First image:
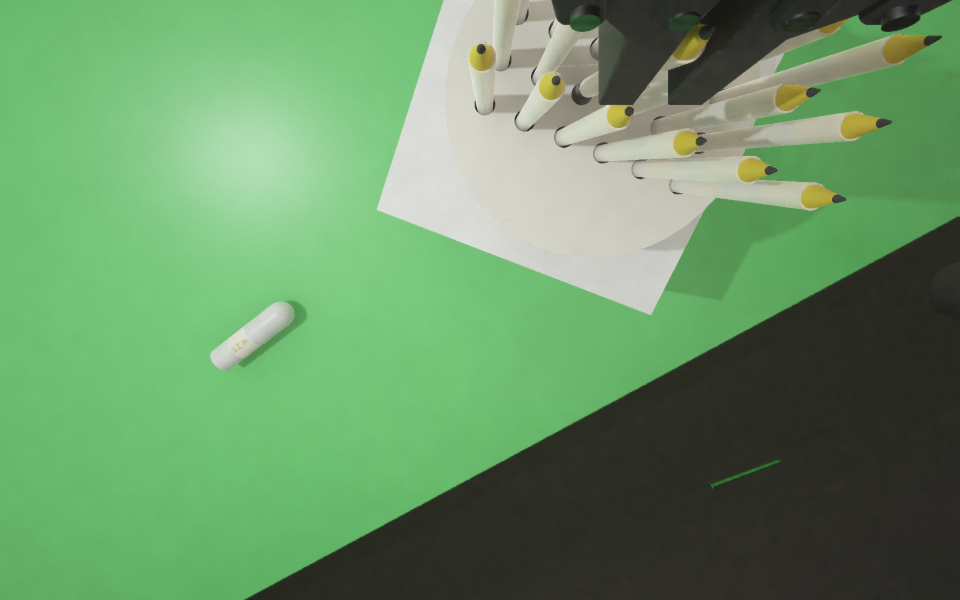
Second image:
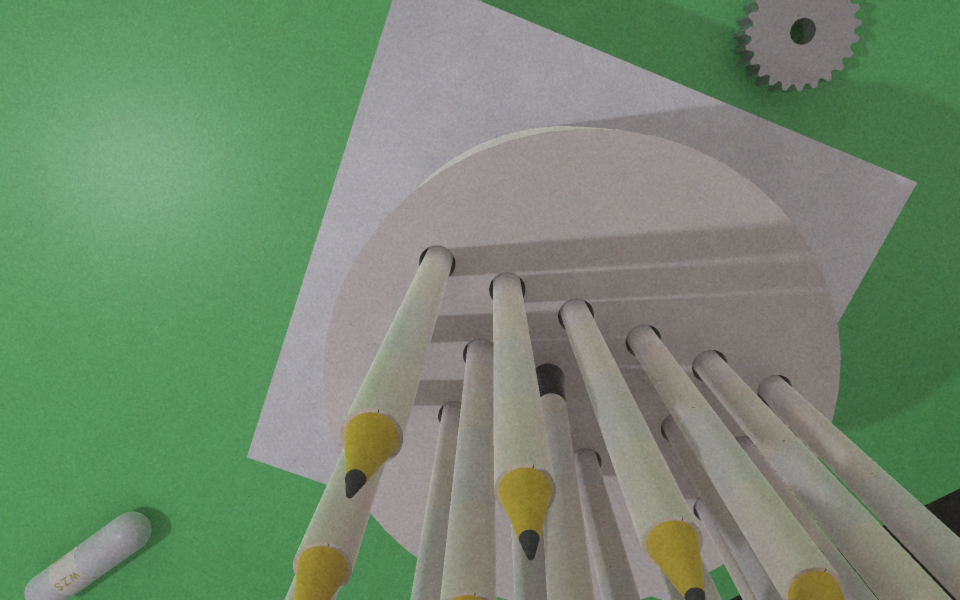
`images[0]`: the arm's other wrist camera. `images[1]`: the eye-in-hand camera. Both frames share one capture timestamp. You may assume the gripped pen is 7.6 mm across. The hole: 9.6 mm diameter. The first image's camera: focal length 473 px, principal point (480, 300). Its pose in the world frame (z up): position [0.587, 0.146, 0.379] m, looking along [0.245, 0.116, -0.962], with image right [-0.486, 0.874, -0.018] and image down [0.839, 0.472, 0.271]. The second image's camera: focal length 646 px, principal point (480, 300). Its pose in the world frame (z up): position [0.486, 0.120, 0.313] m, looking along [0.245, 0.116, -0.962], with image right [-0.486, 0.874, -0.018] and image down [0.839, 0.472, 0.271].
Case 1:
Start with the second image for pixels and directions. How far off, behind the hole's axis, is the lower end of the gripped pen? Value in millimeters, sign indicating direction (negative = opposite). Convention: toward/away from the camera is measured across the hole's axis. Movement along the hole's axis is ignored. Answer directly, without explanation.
-1
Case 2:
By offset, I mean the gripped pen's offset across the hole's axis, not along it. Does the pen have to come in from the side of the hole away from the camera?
No
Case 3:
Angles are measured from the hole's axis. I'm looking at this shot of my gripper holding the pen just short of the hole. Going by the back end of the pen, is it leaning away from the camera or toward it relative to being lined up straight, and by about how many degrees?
Away from the camera, 3.9°
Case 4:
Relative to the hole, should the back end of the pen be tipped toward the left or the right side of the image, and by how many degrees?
Toward the right side, 2.9 degrees
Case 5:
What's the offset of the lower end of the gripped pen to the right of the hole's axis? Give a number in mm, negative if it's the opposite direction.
0
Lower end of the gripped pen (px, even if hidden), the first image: (583, 90)
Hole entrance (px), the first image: (582, 93)
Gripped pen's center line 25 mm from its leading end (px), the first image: (593, 85)
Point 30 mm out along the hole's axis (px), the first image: (596, 82)
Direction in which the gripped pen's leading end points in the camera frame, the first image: [0.05, -0.34, 0.94]
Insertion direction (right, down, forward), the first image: [0.02, -0.27, 0.96]
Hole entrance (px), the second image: (547, 379)
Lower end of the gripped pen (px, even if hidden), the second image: (548, 380)
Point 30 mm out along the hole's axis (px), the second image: (558, 430)
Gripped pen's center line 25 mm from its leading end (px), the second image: (553, 430)
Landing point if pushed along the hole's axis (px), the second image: (547, 376)
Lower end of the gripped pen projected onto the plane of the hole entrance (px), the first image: (582, 91)
